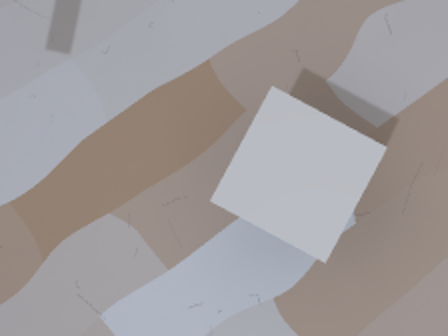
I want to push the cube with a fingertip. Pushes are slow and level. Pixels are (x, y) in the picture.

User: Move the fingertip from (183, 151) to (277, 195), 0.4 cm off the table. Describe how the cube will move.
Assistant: It slides, and turns counterclockwise by about 15° (seen from above).
